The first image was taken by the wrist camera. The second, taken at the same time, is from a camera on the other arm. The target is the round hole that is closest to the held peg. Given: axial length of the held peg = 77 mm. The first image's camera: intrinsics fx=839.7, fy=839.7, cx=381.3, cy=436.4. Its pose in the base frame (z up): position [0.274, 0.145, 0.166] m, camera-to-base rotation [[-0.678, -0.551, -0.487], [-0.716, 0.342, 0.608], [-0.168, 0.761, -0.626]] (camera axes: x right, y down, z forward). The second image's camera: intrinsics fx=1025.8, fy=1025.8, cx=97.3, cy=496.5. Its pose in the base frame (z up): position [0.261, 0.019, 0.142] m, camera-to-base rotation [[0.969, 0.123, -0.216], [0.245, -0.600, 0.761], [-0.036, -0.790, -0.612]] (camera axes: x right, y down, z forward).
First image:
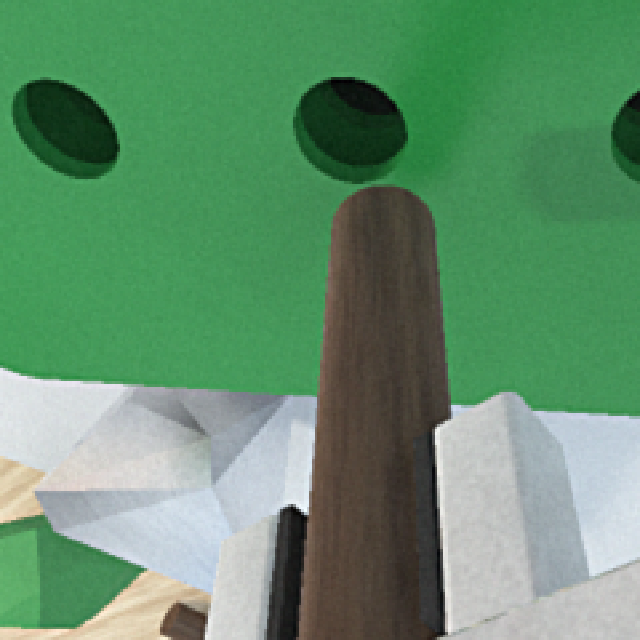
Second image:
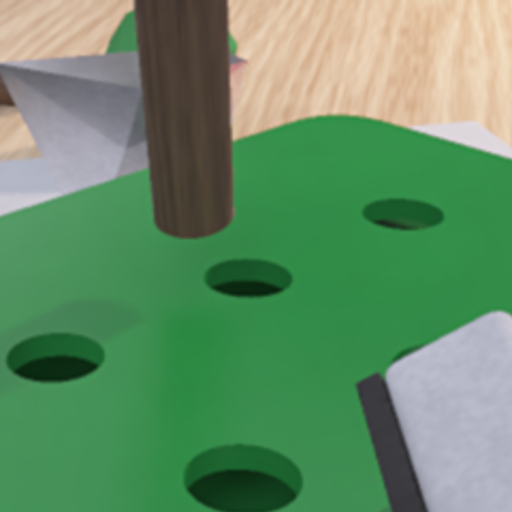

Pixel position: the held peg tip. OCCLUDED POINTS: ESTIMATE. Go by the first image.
(383,232)
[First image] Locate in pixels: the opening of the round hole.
(350,133)
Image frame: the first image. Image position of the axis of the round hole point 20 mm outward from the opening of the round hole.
(322,209)
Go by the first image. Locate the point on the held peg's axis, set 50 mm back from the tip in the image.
(384,470)
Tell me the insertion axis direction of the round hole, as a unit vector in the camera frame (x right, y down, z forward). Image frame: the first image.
[0.17, -0.76, 0.63]
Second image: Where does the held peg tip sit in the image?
(193,215)
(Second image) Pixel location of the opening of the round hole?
(247,277)
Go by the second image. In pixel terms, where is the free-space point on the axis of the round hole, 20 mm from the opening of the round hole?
(253,181)
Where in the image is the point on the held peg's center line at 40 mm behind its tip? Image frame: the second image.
(181,12)
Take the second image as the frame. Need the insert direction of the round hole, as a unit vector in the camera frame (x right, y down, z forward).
[0.04, 0.79, 0.61]
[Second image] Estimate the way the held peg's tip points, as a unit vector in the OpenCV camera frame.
[0.12, 0.66, 0.74]
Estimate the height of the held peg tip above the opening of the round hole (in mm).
12.1 mm
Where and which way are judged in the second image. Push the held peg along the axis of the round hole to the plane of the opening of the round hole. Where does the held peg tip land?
(192,271)
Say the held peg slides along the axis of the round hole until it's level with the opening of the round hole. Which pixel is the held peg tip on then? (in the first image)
(395,187)
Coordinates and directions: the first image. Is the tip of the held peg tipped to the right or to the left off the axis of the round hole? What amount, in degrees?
left, 8°
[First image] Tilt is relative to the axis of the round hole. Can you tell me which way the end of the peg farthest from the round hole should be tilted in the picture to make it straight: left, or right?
Left
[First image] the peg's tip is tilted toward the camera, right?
no
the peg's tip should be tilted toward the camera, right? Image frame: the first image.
yes
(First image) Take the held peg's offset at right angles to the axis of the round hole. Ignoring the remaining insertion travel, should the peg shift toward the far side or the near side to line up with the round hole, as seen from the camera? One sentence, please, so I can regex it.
It should shift toward the near side.
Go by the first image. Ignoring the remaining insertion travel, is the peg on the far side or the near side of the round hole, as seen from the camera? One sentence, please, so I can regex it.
It is on the far side.
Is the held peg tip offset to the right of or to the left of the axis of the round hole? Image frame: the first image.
right
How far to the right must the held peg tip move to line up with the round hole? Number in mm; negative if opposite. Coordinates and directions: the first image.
-9.5
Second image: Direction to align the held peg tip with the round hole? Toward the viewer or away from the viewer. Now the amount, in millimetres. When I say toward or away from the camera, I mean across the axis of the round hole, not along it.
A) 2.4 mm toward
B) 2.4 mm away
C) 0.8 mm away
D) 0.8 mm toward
A
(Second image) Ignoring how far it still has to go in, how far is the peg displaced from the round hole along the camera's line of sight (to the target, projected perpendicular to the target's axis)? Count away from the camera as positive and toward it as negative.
+2.4 mm
